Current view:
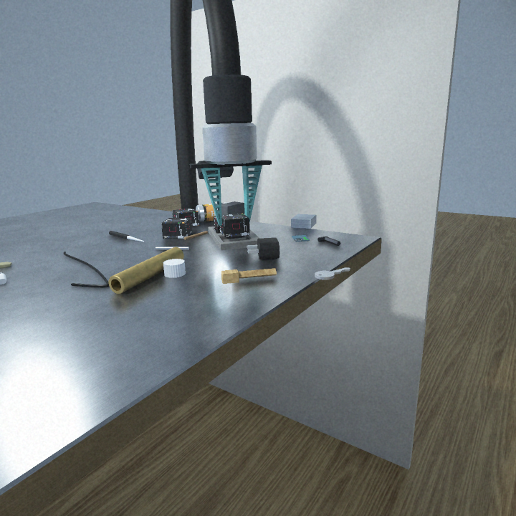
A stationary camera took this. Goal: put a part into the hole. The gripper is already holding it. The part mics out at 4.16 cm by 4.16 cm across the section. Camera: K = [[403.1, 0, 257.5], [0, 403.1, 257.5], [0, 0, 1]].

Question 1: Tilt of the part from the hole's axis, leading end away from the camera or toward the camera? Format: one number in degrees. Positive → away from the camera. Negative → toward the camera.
0

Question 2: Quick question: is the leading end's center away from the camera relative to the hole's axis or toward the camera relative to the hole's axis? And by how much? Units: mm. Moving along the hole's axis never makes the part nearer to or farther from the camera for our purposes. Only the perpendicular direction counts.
Can't tell exactly from this view: somewhere between 3.0 mm toward and 24.0 mm away. I'd look again from closer, or from another side.
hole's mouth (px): (234, 237)
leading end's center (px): (234, 233)
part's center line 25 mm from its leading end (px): (233, 218)
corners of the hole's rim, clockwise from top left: (219, 235), (244, 233), (251, 239), (224, 241)
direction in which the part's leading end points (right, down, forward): [0.03, 0.95, 0.30]
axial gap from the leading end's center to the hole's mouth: 5.8 mm
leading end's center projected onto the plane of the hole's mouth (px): (234, 237)
